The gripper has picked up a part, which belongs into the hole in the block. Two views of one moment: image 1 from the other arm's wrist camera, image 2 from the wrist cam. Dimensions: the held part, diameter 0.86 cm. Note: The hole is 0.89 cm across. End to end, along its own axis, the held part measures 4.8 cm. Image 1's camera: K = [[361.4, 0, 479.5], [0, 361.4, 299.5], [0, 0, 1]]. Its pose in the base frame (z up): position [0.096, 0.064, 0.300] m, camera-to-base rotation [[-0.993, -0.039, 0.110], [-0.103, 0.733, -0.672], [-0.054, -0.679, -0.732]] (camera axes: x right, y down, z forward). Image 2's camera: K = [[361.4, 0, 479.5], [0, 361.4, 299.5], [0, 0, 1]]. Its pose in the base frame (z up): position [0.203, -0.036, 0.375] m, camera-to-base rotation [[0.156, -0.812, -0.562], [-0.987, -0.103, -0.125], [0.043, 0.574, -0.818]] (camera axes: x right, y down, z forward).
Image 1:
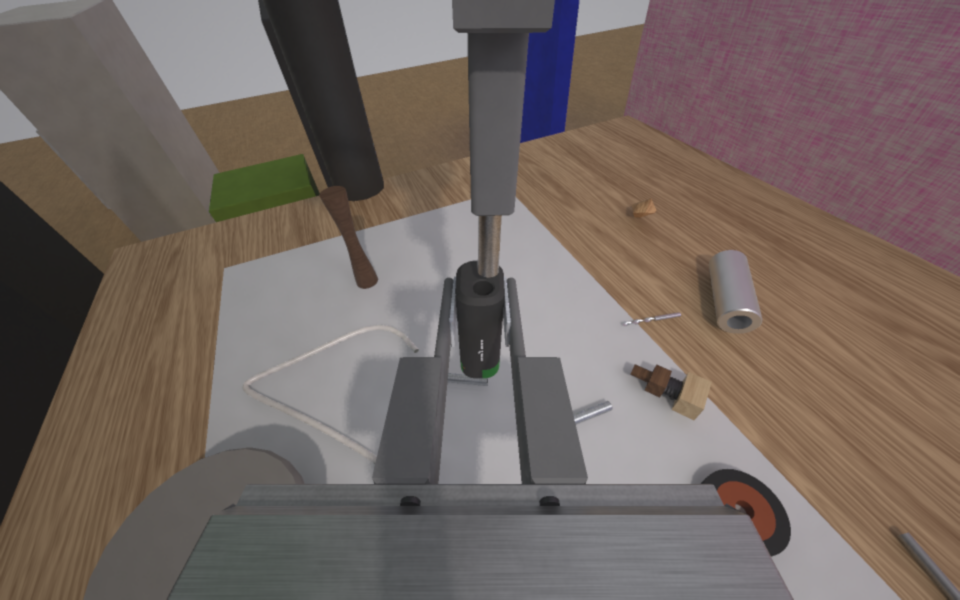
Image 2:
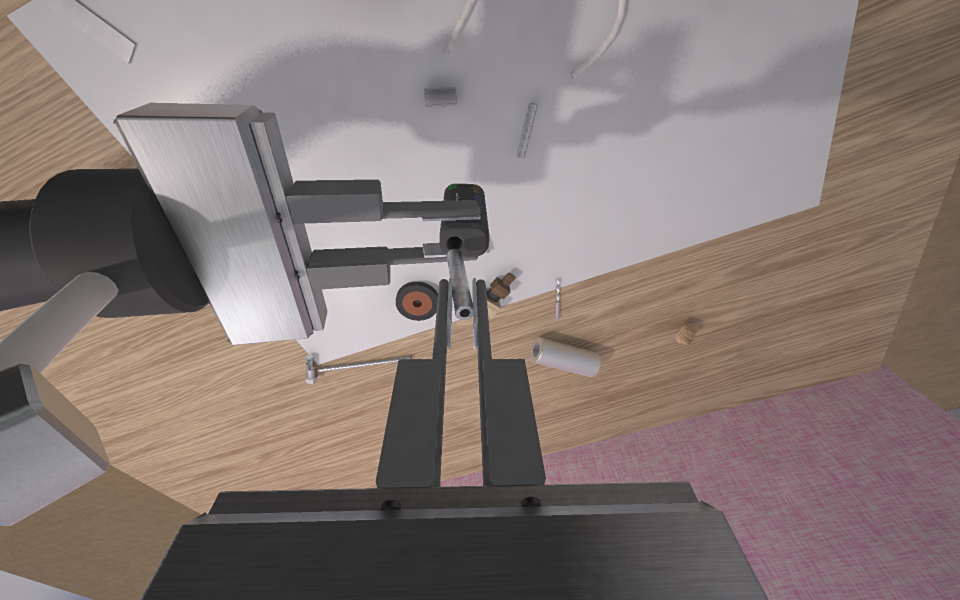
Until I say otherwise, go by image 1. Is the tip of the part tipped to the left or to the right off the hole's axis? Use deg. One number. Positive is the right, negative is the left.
-1
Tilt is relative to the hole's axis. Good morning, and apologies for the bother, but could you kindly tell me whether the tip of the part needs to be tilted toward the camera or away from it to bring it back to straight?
Away
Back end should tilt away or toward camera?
toward
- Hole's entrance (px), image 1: [483, 287]
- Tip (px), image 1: [488, 270]
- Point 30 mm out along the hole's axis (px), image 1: [483, 229]
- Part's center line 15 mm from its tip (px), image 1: [489, 239]
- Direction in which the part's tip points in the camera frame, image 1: [-0.01, 0.76, 0.65]
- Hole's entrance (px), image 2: [454, 244]
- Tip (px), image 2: [454, 255]
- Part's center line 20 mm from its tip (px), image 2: [458, 276]
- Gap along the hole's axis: 9.3 mm
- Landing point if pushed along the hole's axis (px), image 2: [454, 247]
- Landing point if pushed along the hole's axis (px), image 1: [487, 286]
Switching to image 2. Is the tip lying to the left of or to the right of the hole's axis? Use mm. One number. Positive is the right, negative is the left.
0.1
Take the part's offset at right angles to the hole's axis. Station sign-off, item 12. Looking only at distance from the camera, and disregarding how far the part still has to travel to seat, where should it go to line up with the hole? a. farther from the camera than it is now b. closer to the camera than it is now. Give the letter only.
b
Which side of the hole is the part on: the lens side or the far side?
the far side
